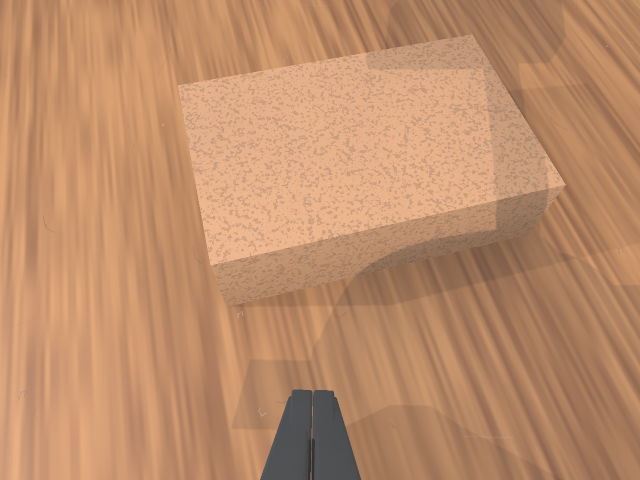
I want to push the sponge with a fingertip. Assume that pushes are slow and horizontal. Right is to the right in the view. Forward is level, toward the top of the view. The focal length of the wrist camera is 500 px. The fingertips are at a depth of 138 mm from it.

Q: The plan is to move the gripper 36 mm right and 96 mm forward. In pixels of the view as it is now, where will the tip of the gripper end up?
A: (411, 149)

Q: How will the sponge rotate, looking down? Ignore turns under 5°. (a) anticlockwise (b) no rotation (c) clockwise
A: a
